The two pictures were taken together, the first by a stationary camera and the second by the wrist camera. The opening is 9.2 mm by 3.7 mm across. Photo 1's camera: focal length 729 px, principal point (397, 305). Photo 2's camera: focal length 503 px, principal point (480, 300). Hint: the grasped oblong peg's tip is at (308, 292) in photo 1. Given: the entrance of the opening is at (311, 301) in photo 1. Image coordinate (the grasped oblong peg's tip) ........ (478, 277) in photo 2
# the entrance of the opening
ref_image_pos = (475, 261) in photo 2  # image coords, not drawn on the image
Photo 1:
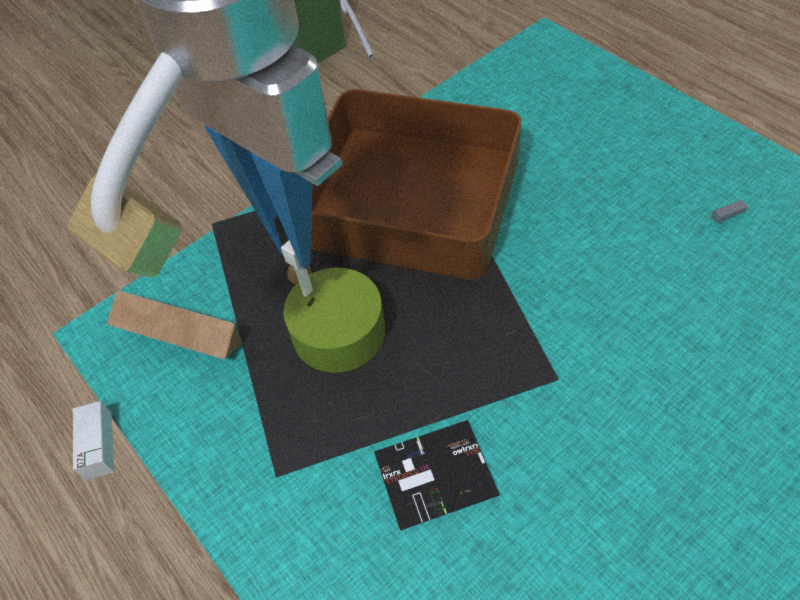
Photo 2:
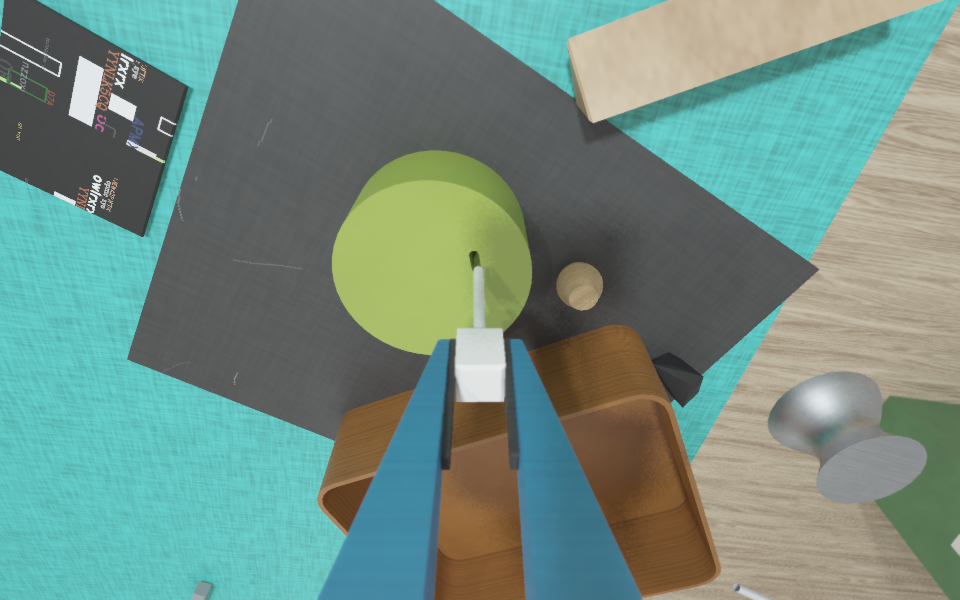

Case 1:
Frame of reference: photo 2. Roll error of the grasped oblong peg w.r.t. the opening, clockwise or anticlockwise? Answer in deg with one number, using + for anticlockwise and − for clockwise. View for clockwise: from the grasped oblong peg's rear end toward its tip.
-10
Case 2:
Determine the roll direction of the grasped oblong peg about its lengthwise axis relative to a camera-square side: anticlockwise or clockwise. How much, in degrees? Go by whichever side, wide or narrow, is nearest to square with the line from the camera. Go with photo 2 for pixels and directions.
1 deg clockwise
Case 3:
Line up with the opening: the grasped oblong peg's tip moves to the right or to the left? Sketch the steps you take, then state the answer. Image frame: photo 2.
Tip at (478, 277), opening at (475, 261)
Gap along the axis ≈ 10.7 mm
Pushed straight in, it lands at (478, 262)
Its miss has a component of 3.4 px to the right
Scale that way ≈ 2.7 px/mm
Offset = 3.4 / 2.7 = 1.3 mm
Answer: left
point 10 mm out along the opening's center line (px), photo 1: (309, 294)
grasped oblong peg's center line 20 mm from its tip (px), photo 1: (303, 276)
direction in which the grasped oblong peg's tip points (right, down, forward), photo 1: [0.08, 0.57, 0.82]
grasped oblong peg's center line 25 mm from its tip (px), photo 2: (479, 317)
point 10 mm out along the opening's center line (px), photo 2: (475, 275)
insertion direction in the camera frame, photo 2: [0.00, -0.54, 0.84]
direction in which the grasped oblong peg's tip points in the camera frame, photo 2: [-0.01, -0.53, 0.84]
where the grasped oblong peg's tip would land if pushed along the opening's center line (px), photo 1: (310, 300)
